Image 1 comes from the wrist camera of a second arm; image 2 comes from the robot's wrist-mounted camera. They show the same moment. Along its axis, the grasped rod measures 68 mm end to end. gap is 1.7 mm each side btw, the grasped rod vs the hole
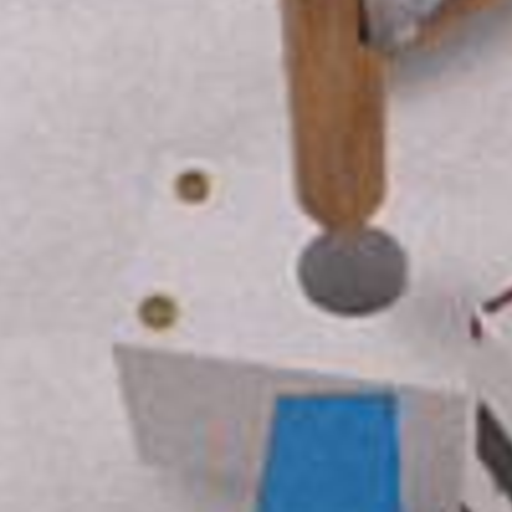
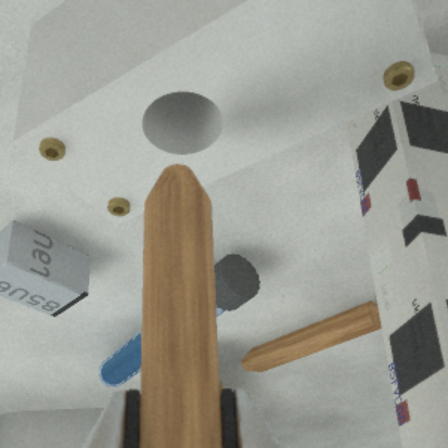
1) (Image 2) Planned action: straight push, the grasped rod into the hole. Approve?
Yes. It's lined up and straight, so guide it straight in.
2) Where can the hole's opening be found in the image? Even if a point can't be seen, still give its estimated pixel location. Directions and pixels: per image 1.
[353, 269]
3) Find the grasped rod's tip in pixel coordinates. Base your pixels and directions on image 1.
[341, 219]
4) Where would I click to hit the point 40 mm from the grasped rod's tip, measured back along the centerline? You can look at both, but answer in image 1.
[333, 24]
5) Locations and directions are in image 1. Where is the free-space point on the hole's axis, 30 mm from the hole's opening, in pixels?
[348, 138]
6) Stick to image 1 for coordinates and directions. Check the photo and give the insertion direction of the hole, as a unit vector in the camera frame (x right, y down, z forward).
[0.02, 0.56, 0.83]
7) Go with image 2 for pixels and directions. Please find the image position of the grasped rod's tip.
[177, 175]
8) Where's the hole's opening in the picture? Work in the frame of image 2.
[182, 125]
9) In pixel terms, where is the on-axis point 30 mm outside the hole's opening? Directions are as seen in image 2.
[183, 252]
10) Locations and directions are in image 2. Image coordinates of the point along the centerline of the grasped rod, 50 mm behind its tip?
[180, 431]
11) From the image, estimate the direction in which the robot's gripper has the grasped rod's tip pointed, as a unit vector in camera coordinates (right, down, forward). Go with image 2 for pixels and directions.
[-0.01, -0.90, 0.44]
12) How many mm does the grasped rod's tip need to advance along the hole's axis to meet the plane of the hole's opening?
12.0 mm
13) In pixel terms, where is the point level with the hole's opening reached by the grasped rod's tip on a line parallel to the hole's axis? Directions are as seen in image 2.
[177, 128]
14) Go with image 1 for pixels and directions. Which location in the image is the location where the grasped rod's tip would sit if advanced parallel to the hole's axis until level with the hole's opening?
[344, 268]
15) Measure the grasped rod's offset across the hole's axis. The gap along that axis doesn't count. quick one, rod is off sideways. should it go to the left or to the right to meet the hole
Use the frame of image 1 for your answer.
to the right
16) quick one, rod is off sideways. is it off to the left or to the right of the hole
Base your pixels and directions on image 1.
to the left
